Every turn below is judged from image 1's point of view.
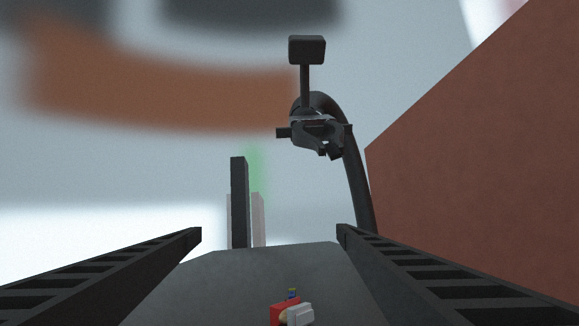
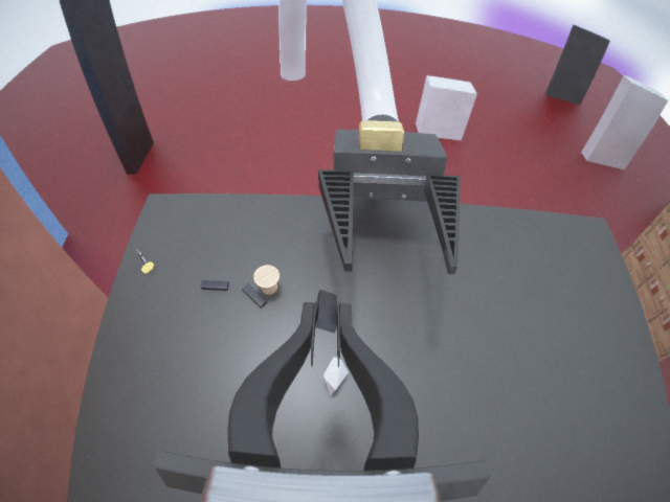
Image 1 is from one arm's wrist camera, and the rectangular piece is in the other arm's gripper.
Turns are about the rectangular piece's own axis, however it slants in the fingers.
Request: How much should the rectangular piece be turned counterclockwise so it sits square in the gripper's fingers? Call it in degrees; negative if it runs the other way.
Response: -18
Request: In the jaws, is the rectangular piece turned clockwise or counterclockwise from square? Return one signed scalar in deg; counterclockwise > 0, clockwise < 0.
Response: 18
